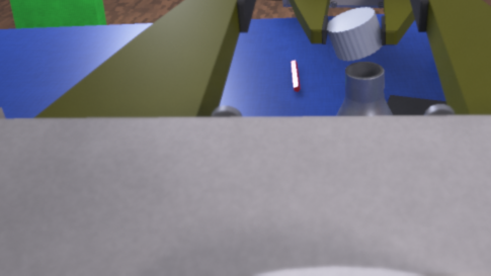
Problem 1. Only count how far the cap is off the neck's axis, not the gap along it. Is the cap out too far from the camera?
Yes
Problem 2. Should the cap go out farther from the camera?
No
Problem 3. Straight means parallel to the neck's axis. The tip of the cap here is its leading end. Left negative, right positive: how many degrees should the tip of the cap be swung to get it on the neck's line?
-18°
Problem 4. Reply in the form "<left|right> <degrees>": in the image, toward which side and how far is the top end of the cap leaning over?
left 18
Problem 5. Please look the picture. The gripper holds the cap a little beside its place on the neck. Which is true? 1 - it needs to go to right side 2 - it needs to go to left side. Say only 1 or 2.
1
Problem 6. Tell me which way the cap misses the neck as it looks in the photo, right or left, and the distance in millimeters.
Left, 2.4 millimeters
